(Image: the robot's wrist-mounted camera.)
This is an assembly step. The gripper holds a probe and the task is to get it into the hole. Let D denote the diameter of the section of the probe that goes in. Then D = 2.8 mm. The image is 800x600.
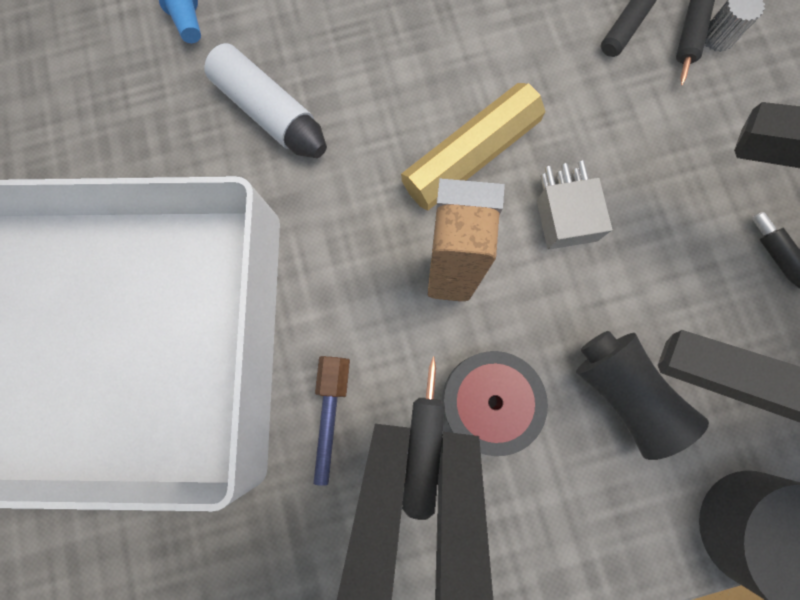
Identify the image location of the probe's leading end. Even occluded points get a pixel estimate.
[433, 356]
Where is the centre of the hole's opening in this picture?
[450, 279]
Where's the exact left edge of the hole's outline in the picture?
[445, 278]
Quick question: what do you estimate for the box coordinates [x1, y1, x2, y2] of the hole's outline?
[445, 277, 456, 280]
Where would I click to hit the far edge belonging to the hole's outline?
[450, 280]
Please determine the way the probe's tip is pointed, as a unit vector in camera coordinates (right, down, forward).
[0.11, -0.98, 0.17]
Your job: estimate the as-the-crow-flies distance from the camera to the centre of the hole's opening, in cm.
17.4 cm
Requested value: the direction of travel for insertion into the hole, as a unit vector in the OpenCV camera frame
[0.11, -0.98, 0.17]
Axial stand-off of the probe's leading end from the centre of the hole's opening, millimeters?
29.6 mm
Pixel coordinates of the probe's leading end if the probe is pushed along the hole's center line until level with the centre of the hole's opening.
[441, 278]
